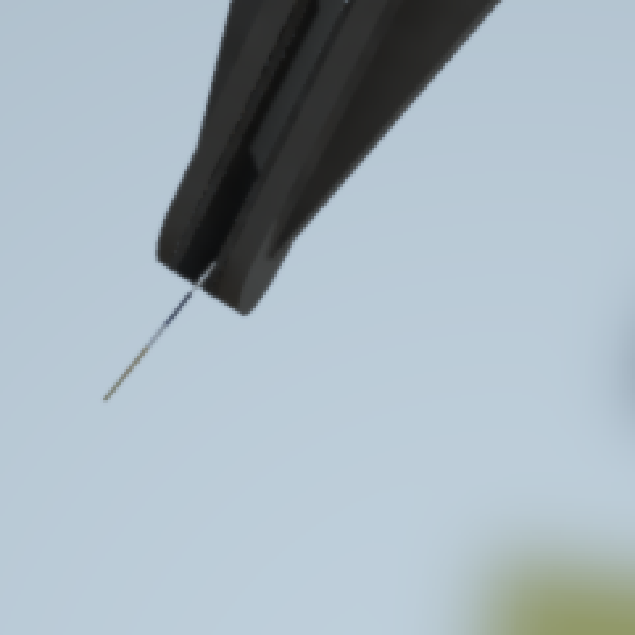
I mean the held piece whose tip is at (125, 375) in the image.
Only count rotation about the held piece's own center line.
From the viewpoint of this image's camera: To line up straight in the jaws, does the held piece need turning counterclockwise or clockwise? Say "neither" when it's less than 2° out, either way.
counterclockwise

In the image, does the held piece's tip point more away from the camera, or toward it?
toward

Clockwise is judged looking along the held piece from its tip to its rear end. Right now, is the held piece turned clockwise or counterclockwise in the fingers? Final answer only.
clockwise

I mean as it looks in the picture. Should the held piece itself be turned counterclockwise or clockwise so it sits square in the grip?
counterclockwise
